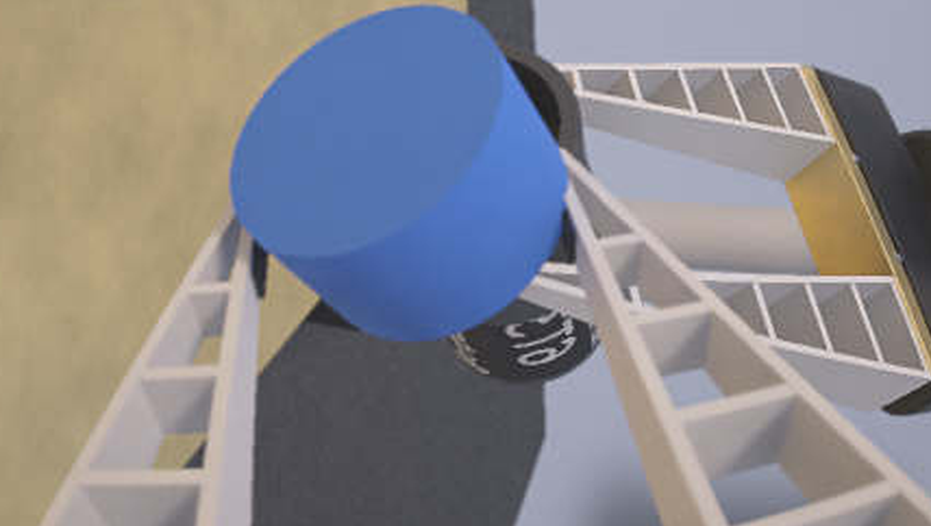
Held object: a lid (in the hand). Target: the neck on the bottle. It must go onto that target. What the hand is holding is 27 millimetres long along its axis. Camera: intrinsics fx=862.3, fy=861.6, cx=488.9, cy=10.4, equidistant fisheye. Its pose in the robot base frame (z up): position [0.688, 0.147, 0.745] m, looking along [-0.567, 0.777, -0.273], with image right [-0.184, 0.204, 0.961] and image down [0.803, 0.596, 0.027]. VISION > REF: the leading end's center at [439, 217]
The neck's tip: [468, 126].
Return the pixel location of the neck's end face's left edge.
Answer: [367, 162]
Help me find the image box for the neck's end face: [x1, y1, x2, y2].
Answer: [364, 43, 576, 221]
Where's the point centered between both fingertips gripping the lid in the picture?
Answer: [404, 180]
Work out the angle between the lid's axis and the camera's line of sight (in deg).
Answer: 43°
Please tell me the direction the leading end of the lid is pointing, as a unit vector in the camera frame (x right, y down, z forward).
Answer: [0.40, 0.68, 0.61]
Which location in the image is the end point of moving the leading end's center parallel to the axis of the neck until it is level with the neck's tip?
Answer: [446, 233]
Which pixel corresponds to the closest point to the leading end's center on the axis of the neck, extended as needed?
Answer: [462, 106]
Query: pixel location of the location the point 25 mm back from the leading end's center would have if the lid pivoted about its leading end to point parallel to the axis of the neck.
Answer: [404, 136]
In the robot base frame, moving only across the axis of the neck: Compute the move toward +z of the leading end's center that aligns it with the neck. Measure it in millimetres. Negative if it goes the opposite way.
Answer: -1.0
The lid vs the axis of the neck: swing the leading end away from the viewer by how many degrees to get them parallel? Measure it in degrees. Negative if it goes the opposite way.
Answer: 10
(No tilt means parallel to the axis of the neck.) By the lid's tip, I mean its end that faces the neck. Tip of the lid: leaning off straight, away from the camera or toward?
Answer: Toward
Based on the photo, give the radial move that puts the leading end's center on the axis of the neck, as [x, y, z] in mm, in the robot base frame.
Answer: [-22.8, 1.9, -1.0]
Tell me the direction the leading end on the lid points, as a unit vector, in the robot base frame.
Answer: [0.12, 0.96, 0.23]
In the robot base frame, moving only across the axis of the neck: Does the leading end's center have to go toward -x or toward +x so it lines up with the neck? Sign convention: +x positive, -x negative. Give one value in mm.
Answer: -22.8
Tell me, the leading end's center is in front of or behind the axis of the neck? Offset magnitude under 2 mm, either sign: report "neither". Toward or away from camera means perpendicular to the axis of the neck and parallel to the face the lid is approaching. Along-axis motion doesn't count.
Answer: In front
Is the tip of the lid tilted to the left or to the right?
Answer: The tip is tilted to the right.
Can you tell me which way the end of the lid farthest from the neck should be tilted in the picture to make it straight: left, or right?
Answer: Right
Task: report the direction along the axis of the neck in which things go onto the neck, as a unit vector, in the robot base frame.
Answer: [0.08, 1.00, -0.03]
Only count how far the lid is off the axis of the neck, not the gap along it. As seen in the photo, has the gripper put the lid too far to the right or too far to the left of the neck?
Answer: It has put it too far to the left.
